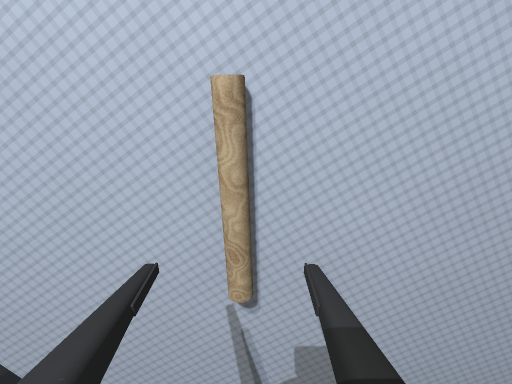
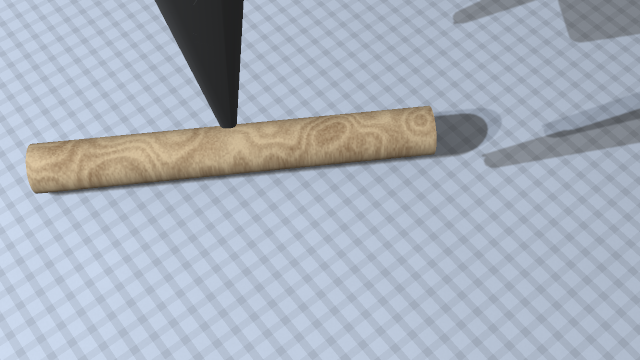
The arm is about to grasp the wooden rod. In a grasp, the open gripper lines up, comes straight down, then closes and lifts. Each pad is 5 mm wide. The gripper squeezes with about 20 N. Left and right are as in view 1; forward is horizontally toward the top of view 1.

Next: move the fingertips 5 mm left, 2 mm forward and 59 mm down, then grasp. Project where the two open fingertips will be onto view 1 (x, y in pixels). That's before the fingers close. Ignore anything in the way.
(182, 209) and (281, 209)

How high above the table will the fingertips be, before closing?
19 mm

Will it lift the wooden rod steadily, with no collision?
No
